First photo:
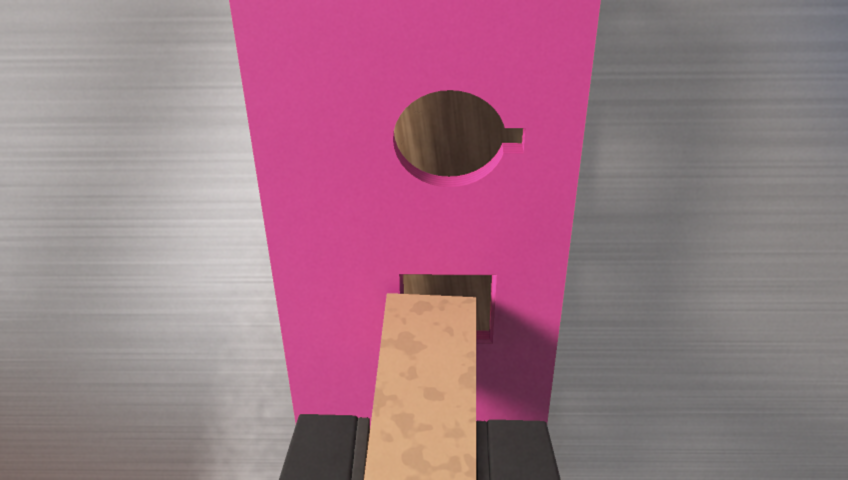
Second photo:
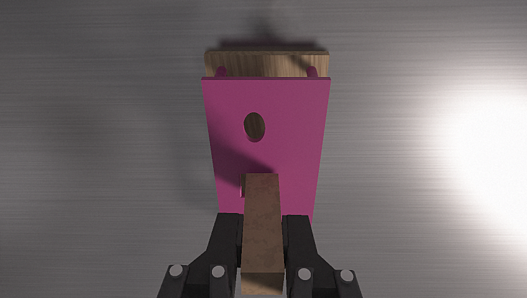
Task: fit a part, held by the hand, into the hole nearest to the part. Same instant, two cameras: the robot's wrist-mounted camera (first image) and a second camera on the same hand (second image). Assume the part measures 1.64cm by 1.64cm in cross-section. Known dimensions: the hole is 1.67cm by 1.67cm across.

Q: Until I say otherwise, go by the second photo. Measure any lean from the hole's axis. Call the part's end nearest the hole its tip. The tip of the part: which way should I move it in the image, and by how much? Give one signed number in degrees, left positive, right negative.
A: -2°
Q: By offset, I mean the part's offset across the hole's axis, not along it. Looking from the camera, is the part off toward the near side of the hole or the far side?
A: Near side
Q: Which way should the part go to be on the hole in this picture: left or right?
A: left
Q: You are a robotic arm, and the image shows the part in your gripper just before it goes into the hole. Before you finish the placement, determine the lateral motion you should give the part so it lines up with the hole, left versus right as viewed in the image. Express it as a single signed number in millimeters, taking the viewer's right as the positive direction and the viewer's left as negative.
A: -3.1 mm
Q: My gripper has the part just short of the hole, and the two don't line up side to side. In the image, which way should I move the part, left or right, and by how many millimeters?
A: Left, 3.1 mm
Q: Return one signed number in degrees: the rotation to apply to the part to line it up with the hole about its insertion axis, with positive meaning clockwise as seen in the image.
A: -2
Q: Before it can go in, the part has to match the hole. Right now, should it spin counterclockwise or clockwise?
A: counterclockwise
